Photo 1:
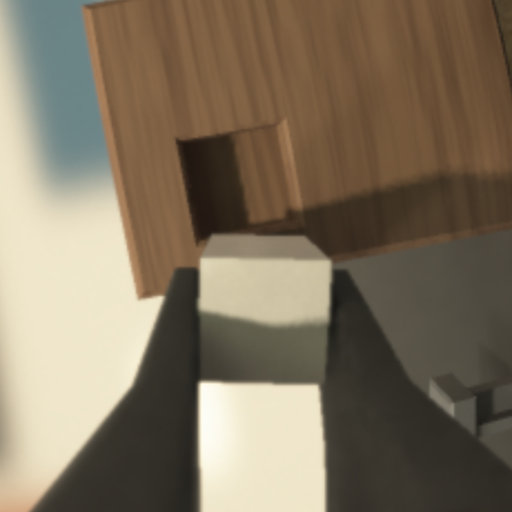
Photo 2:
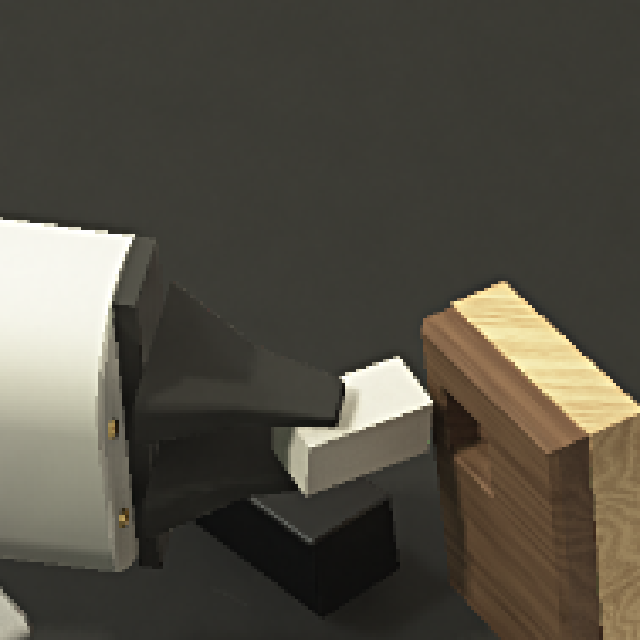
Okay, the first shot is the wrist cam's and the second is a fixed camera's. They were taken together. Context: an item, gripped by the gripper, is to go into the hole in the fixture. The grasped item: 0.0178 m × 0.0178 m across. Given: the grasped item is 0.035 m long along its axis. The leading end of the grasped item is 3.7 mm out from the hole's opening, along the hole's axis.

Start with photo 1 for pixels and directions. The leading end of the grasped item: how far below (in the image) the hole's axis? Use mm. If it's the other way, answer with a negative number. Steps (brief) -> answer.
Tip at (257,281), hole at (241,181)
Gap along the axis ≈ 3.7 mm
Pushed straight in, it lands at (255,278)
Its miss has a component of 97.2 px toward the bottom of the picture
Scale that way ≈ 5.04 px/mm
Offset = 97.2 / 5.04 = 19.3 mm
Answer: 19.3

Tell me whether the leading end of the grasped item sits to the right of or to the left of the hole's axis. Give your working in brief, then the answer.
Tip at (257,281), hole at (241,181)
Gap along the axis ≈ 3.7 mm
Pushed straight in, it lands at (255,278)
Its miss has a component of 15.3 px right
Scale that way ≈ 5.03 px/mm
Offset = 15.3 / 5.03 = 3.0 mm
Answer: right

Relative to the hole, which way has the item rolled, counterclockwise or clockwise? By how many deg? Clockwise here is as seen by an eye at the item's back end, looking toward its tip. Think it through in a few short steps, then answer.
Across its tip, its midline runs from (211,280) to (303,282)
Matched to the hole, that would run from (212,289) to (302,273)
So it's rolled about 11° clockwise
Answer: clockwise, 11°

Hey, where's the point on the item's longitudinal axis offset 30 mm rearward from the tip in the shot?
(262,315)

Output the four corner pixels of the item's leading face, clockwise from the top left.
(212,234), (304,236), (301,326), (211,324)

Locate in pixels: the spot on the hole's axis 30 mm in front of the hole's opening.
(256,179)

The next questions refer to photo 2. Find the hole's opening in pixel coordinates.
(465,440)

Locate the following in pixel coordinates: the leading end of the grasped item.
(413,403)

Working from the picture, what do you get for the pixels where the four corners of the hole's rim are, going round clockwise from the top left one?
(441,387), (484,430), (490,492), (448,450)

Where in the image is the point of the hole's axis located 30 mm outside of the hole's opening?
(359,487)

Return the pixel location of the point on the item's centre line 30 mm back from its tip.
(307,442)

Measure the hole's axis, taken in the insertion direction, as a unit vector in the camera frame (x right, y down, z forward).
[0.81, -0.37, 0.46]

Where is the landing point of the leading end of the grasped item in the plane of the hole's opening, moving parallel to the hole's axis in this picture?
(426,398)
